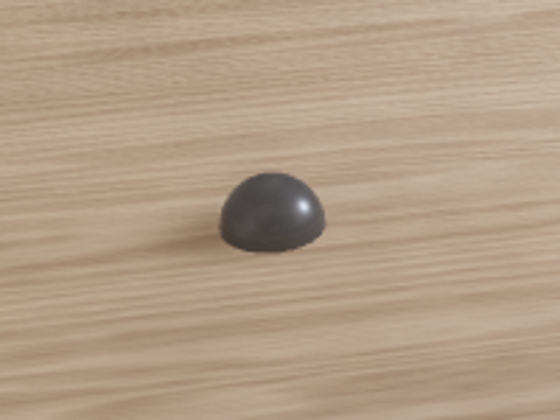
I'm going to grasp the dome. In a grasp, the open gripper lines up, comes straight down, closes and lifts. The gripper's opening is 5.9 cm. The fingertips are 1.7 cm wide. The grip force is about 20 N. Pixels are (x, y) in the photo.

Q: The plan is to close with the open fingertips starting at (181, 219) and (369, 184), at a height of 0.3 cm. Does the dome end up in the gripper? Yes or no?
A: Yes
